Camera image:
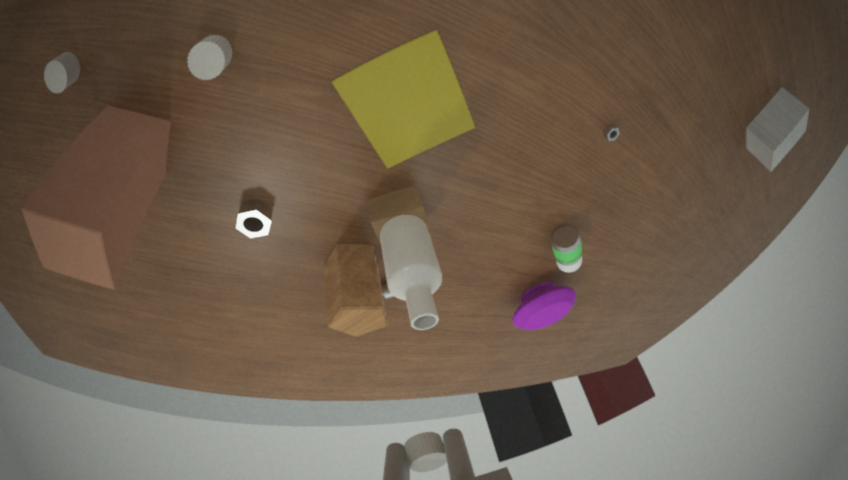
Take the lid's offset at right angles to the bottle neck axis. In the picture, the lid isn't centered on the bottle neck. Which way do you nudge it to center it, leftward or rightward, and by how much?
Rightward, 13 mm

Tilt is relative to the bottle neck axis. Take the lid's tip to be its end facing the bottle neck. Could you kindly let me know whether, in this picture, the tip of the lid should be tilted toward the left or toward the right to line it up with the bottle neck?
The tip should be tilted toward the right.

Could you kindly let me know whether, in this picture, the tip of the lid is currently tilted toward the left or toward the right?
The tip is tilted toward the left.

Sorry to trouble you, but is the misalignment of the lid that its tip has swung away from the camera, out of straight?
Yes

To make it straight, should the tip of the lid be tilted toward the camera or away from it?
The tip should be tilted 17° toward the camera.

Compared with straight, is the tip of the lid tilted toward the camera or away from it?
The tip is tilted 17° away from the camera.

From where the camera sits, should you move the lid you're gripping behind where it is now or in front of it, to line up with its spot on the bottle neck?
In front
